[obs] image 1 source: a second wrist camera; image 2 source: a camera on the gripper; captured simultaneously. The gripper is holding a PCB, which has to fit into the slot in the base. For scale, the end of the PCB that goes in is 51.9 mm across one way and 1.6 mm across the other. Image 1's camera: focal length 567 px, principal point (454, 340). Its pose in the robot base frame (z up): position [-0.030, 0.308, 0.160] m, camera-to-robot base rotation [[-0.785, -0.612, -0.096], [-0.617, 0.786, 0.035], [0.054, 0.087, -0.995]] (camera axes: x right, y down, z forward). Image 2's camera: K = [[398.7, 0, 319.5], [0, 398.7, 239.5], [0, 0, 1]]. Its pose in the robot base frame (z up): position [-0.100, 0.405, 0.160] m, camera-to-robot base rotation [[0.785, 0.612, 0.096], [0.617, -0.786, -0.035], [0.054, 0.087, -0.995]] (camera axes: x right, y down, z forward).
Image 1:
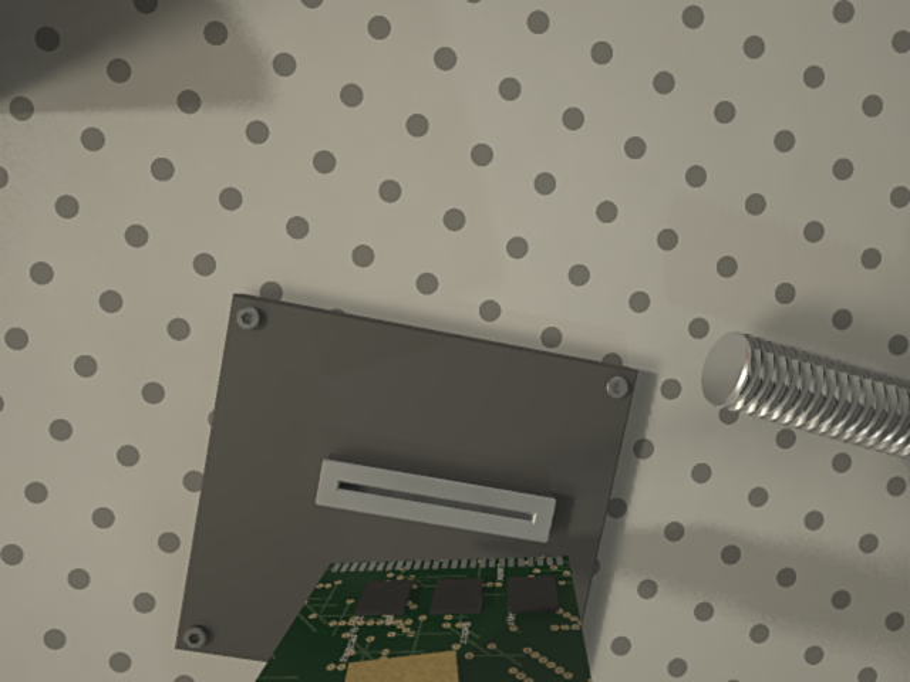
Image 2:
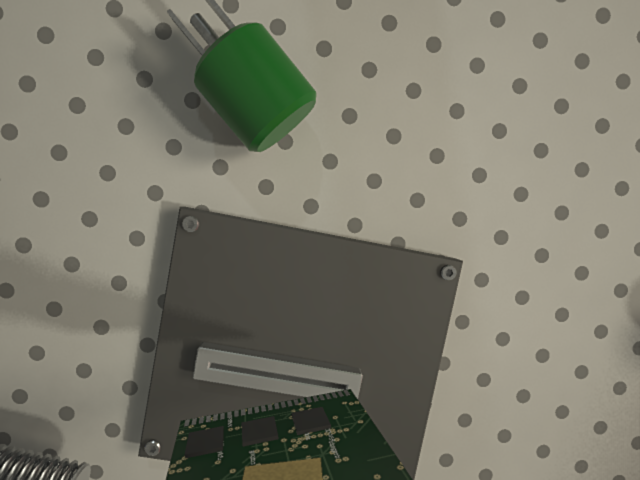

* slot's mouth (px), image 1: (437, 502)
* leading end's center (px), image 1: (447, 562)
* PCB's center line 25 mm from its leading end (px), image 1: (429, 635)
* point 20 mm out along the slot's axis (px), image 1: (439, 534)
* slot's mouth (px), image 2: (278, 377)
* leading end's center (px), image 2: (269, 406)
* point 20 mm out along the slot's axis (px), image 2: (275, 403)
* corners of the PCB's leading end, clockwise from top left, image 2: (183, 419), (348, 388), (348, 393), (183, 425)
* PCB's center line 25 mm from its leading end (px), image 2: (278, 453)
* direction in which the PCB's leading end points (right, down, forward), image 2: [-0.21, -0.06, 0.98]
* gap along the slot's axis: 27 mm
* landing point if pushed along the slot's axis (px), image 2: (274, 369)
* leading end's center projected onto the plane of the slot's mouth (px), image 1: (442, 513)
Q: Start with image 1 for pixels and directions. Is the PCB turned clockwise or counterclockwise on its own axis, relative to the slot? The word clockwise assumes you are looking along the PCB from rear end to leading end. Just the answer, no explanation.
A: counterclockwise
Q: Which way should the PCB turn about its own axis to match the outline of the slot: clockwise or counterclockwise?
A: clockwise
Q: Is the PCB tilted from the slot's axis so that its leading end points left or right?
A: right
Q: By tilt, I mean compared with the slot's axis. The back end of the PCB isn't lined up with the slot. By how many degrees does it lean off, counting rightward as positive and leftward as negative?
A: -9.2°
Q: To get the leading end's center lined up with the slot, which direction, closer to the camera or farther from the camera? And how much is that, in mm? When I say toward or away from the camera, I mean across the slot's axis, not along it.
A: closer, 3 mm
